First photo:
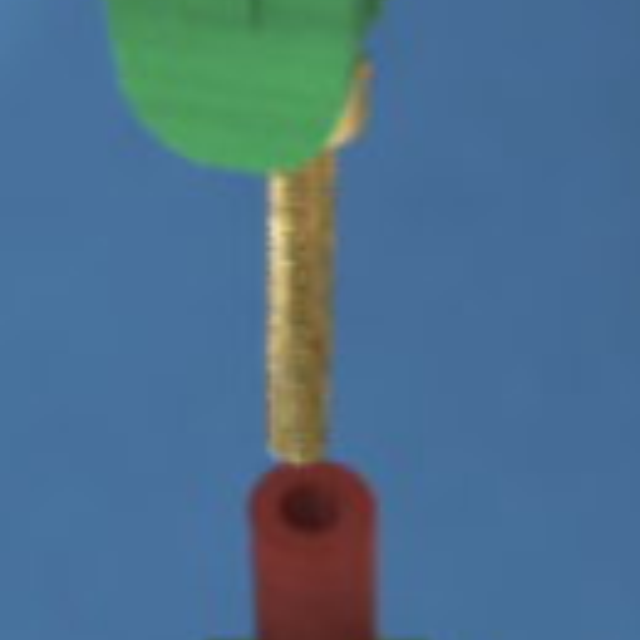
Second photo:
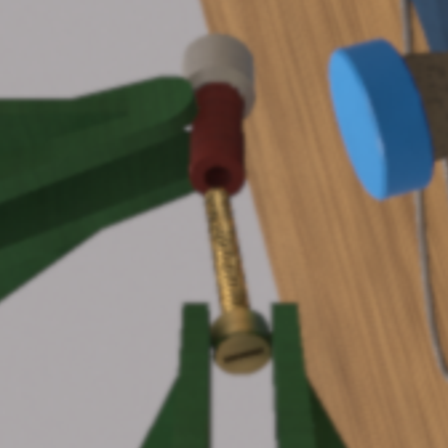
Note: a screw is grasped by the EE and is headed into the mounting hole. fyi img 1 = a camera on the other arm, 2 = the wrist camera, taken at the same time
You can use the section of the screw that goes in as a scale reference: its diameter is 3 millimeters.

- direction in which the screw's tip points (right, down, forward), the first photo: [0.03, 0.90, 0.43]

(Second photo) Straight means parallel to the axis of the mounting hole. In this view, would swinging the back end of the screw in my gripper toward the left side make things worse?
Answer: No

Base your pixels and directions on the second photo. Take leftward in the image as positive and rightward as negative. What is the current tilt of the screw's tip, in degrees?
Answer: 6.4°
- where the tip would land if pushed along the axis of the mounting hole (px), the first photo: (298, 506)

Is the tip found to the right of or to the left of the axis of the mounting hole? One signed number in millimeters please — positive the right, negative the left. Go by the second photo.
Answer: -0.1

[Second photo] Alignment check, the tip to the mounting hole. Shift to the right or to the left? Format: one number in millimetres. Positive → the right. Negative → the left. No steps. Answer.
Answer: 0.1
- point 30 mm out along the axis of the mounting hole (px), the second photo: (218, 393)

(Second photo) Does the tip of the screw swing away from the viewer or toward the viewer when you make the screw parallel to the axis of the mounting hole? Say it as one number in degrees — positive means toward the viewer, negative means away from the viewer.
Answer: -0.6
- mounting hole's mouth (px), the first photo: (311, 507)
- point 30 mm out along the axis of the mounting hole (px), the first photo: (295, 14)
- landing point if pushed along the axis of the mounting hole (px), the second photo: (217, 173)
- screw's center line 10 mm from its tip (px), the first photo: (299, 273)
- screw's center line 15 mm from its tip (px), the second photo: (234, 301)
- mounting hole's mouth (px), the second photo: (217, 177)
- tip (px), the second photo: (217, 198)
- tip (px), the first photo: (295, 442)

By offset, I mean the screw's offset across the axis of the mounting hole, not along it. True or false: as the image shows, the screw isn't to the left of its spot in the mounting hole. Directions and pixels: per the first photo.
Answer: False

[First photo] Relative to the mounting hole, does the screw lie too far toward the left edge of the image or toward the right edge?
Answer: It lies too far toward the left edge.
